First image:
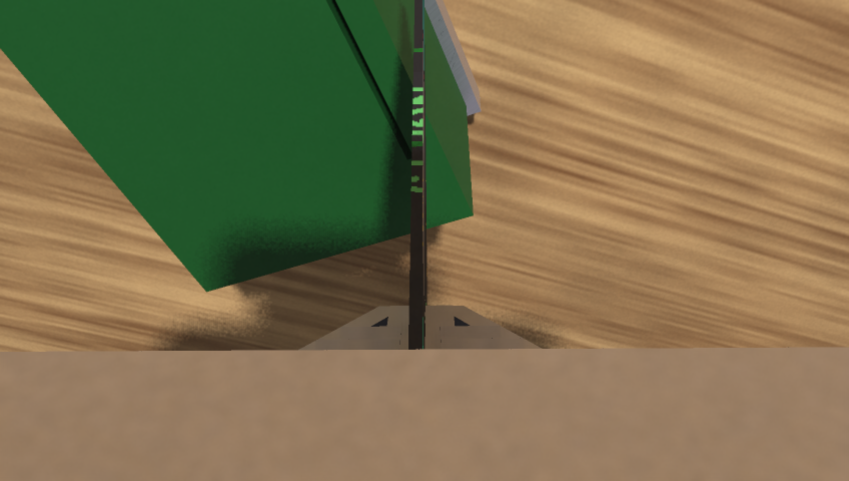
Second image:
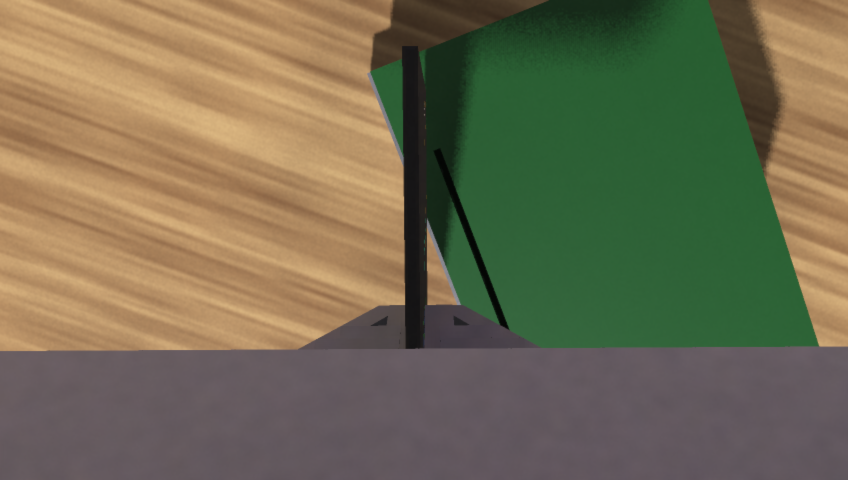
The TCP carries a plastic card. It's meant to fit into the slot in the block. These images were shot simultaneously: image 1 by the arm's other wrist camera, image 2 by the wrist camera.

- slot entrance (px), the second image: (492, 294)
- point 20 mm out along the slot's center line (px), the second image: (502, 323)
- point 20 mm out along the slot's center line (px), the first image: (331, 99)
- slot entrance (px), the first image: (343, 24)
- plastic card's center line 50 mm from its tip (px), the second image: (421, 334)

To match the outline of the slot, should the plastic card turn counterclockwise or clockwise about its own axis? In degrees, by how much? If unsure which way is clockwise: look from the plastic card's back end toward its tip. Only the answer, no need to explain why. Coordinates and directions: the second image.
counterclockwise, 21 degrees
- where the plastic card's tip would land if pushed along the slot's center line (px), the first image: (422, 71)
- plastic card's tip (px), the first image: (422, 89)

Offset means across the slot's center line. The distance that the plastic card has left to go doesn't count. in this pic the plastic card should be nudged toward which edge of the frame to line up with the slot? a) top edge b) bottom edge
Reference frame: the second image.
b

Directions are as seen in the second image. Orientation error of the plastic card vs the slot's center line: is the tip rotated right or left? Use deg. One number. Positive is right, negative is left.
0
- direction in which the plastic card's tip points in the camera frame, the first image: [0.00, -0.69, 0.73]
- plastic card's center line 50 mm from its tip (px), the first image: (421, 346)
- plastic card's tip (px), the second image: (424, 253)
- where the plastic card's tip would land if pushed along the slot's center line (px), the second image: (424, 248)
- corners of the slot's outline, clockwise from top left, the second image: (435, 156), (442, 153), (545, 424), (539, 427)
